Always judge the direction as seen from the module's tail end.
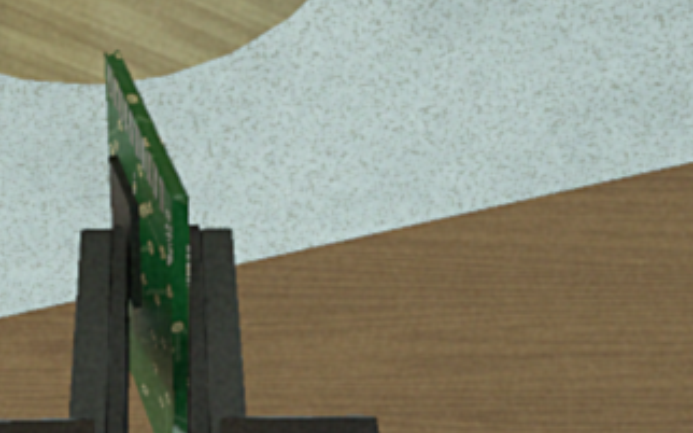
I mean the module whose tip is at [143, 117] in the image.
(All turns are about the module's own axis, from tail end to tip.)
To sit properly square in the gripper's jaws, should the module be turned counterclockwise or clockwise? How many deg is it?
Counterclockwise, 16°
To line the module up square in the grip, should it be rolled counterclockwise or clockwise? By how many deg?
Counterclockwise, 16°
